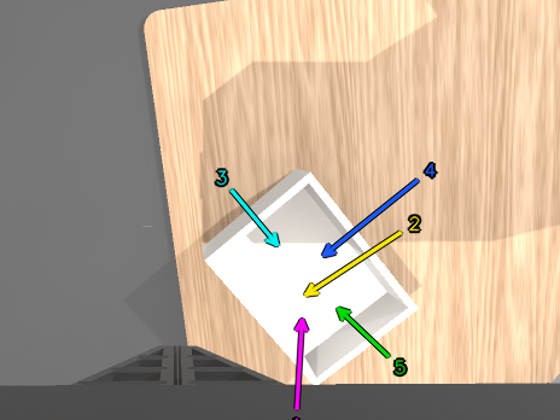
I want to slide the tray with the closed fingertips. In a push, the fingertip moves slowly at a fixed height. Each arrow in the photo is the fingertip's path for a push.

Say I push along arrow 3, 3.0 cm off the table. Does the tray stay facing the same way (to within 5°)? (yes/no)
yes
